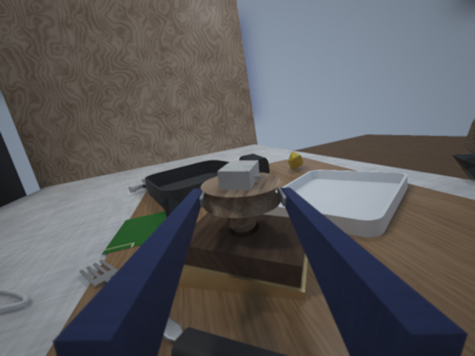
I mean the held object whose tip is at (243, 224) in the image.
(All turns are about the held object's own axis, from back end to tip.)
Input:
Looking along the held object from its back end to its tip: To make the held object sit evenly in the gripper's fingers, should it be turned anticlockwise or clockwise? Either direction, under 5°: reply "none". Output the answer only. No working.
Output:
Anticlockwise
